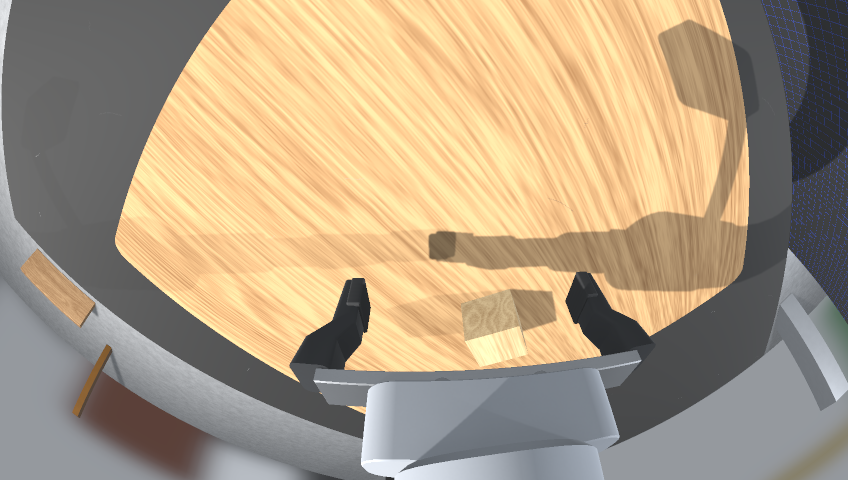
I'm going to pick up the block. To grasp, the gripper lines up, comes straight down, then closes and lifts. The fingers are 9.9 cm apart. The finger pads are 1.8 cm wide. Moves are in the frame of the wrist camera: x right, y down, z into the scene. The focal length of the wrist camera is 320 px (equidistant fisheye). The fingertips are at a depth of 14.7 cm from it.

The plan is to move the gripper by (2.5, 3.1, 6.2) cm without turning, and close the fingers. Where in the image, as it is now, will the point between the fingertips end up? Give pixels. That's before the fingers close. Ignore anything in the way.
(494, 320)

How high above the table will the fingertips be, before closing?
1.0 cm

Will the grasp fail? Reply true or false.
false
